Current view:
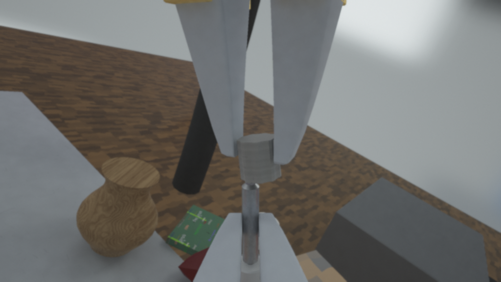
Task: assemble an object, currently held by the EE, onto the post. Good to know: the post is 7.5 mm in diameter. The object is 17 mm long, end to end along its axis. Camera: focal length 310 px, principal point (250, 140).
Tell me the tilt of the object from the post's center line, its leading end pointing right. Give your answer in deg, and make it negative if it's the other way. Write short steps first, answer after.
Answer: Leading end at (261, 176)
10 mm back along its center line: (258, 154)
If it were straight, that would be at (261, 154)
The difference has a component of 2.6 px left
At about 2.41 px/mm, that's 2.6 / 2.41 = 1.1 mm
Its rear end leans asin(1.1 / 10) = 6° that way, so its leading end points right
Answer: 6

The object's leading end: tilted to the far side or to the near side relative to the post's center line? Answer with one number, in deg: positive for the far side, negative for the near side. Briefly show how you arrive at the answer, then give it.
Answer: If it were straight, the object would be seen about 66° from end-on
It's seen about 71° from end-on
Its rear end leans 71 - 66 = 5° to the far side, so its leading end points to the near side
Answer: -5

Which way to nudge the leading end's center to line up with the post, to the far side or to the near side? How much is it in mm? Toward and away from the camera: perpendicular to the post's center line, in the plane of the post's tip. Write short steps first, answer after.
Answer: Leading end at (261, 176), post at (250, 183)
Gap along the axis ≈ 3.4 mm
Pushed straight on, it lands at (261, 184)
Its miss has a component of 1.1 px to the near side
Scale that way ≈ 1.0 px/mm
Offset = 1.1 / 1.0 = 1.1 mm
Answer: Far side, 1.1 mm

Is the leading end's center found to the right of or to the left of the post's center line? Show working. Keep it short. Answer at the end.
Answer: Leading end at (261, 176), post at (250, 183)
Gap along the axis ≈ 3.4 mm
Pushed straight on, it lands at (261, 184)
Its miss has a component of 10.6 px right
Scale that way ≈ 2.34 px/mm
Offset = 10.6 / 2.34 = 4.5 mm
Answer: Right
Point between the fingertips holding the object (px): (257, 157)
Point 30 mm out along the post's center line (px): (250, 114)
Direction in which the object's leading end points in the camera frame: [0.10, 0.97, 0.22]
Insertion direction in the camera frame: [0.00, 0.96, 0.30]
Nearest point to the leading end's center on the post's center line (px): (250, 175)
